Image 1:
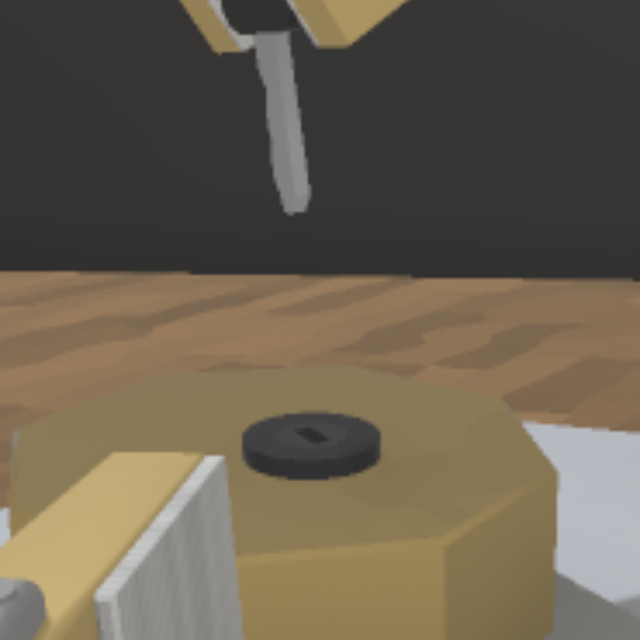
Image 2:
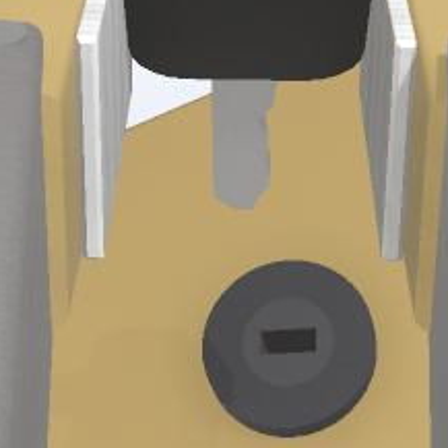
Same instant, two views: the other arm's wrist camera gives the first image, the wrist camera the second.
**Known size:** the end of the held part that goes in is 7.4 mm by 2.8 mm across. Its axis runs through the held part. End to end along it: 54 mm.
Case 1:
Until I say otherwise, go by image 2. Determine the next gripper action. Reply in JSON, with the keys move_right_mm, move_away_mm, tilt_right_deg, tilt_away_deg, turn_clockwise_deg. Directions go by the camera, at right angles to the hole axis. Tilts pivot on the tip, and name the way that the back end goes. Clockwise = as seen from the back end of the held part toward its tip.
{"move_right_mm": -0.4, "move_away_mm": -1.6, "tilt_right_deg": -9, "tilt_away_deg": 2, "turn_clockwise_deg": 0}

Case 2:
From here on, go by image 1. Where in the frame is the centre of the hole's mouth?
(312, 435)

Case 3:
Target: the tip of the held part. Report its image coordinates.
(294, 212)

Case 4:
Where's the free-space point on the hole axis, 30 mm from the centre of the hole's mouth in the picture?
(305, 279)

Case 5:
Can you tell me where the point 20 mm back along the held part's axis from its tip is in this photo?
(278, 93)

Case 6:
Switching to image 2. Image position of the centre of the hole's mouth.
(288, 341)

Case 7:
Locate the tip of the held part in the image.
(244, 199)

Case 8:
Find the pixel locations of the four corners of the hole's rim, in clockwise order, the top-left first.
(260, 331), (315, 328), (315, 351), (260, 354)

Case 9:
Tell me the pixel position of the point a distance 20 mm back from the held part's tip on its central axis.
(245, 113)

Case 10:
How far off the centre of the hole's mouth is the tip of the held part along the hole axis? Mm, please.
42 mm

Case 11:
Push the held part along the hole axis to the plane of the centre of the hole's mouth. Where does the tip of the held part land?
(287, 330)

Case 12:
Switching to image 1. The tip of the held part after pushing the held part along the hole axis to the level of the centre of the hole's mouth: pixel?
(304, 437)

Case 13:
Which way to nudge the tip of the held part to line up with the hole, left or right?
Right

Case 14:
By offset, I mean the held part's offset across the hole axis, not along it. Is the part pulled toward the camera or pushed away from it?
pulled

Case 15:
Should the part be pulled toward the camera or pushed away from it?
pushed
